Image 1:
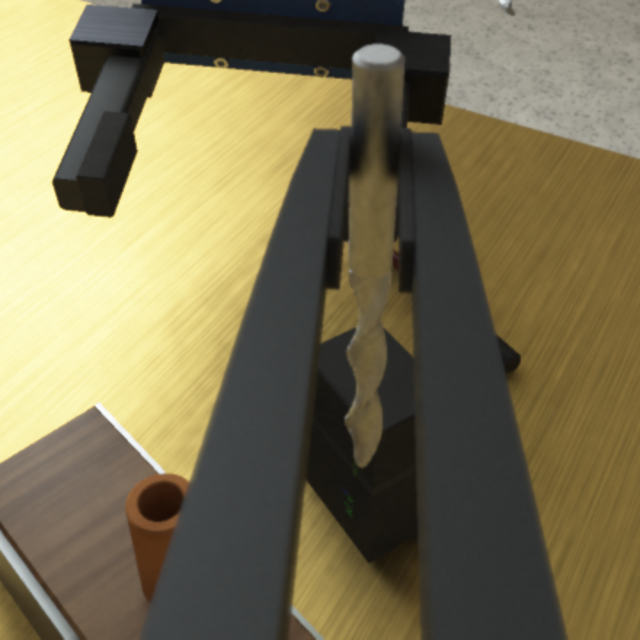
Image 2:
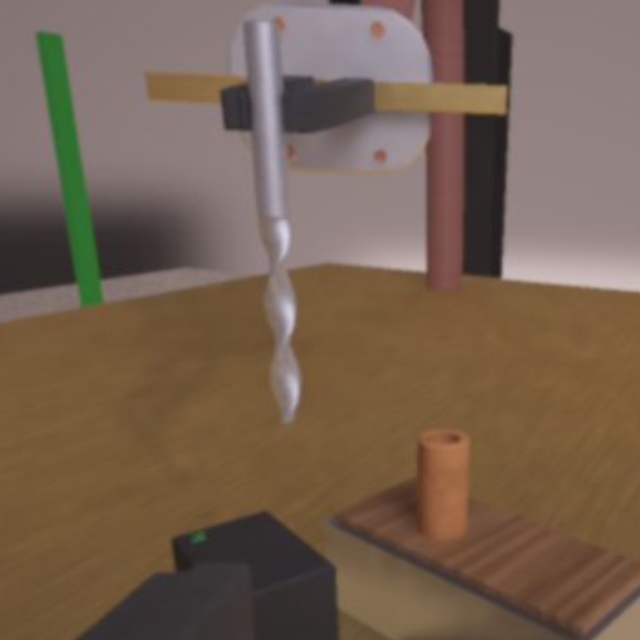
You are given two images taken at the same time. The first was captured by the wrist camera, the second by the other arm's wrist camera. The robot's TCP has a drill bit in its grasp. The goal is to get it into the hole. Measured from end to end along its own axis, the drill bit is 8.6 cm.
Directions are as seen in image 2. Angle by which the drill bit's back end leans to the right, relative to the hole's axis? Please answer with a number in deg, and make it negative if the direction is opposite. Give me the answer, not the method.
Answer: 0

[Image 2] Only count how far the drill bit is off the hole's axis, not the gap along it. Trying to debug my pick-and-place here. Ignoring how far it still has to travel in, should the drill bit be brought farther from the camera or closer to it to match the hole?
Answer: Farther

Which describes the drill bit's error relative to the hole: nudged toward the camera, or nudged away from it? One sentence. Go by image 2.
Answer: It's nudged toward the camera.
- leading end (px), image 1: [362, 452]
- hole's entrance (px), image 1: [160, 501]
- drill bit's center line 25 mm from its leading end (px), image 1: [366, 362]
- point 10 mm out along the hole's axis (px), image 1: [155, 468]
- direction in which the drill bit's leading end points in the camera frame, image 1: [0.00, 0.80, 0.59]
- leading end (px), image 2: [287, 418]
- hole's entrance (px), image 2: [443, 437]
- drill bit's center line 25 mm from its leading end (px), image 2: [281, 318]
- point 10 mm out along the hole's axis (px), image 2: [444, 401]
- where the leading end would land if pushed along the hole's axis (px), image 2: [289, 448]
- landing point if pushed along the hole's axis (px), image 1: [361, 477]

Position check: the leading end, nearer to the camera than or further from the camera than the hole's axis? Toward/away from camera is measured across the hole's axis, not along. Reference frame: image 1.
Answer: further

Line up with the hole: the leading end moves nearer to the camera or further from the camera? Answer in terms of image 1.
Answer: nearer
